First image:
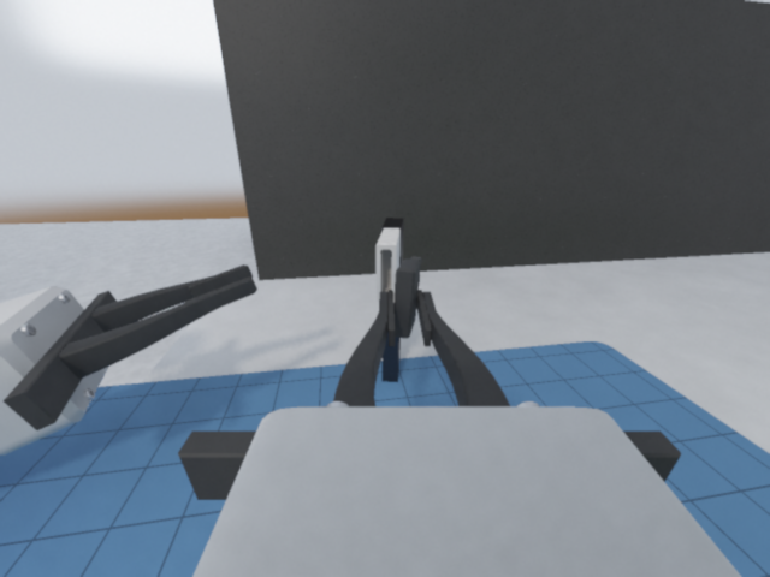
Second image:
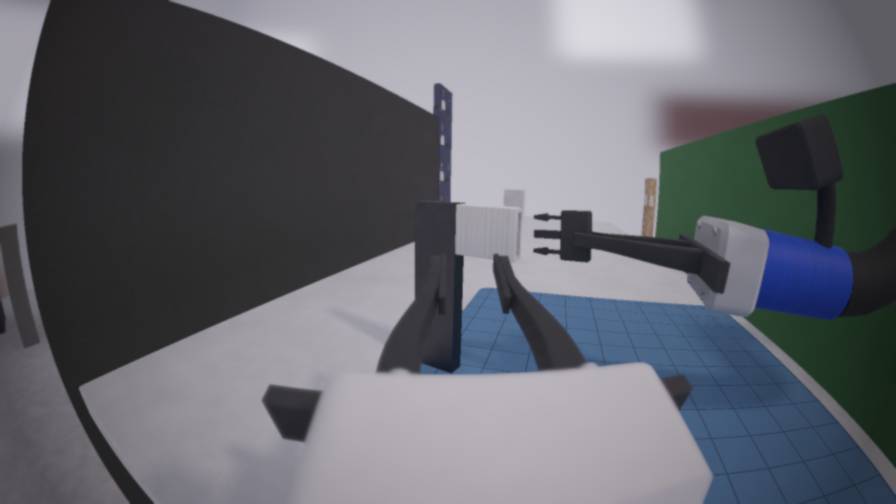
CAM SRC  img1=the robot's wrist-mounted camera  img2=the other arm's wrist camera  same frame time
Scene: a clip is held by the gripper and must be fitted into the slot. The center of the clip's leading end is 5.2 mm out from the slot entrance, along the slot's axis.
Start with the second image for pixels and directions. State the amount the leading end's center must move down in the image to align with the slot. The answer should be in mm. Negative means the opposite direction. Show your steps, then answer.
Leading end at [535, 233], slot at [518, 235]
Gap along the axis ≈ 5.2 mm
Pushed straight in, it lands at [527, 232]
Its miss has a component of 3.3 px up in the image
Scale that way ≈ 1.64 px/mm
Offset = 3.3 / 1.64 = 2.0 mm
So: 2.0

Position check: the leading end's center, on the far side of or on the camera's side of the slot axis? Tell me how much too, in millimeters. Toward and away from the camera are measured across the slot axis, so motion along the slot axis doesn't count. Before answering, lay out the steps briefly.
The second image: leading end at [535, 233], slot at [518, 235]
The first image: leading end at [415, 279], slot at [386, 274]
Let g be the gap along the axis, d the offset away from the second image's camera, and s the offset downward in the second image
s ≈ -2.0 mm
In the second image it looks 10.0 mm out along the axis: 0.94 g + 0.34 d = 10.0
In the first image it looks 14.9 mm across the axis (right is positive): 1.0 d + 0.08 s = 14.9
Solving: g = 5.2 mm, d = 15.1 mm
So: 15.1 mm to the far side

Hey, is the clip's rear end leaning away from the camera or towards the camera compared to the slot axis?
Towards
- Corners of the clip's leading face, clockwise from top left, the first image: [412, 256], [421, 257], [417, 301], [408, 300]
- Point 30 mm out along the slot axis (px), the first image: [380, 298]
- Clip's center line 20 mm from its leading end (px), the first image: [409, 292]
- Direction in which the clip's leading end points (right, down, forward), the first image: [0.22, -0.31, 0.92]
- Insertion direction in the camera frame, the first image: [0.09, -0.39, 0.92]
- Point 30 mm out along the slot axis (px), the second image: [568, 240]
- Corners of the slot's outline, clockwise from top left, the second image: [518, 212], [521, 212], [519, 256], [515, 258]
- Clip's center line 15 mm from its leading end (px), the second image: [557, 234]
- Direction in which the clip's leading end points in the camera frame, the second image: [-0.76, -0.07, 0.64]
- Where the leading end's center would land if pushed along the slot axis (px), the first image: [415, 275]

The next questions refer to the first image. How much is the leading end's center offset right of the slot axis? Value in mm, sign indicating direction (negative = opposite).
15.2

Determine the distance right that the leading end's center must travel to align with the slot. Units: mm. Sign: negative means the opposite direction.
-15.2
